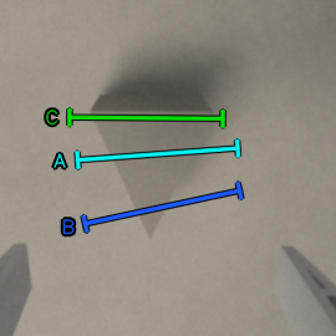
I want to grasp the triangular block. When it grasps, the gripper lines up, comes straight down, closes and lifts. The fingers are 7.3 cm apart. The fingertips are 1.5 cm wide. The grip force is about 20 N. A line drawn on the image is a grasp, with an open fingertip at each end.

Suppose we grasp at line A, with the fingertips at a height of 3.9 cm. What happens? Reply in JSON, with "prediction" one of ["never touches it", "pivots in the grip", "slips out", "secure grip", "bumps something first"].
{"prediction": "secure grip"}
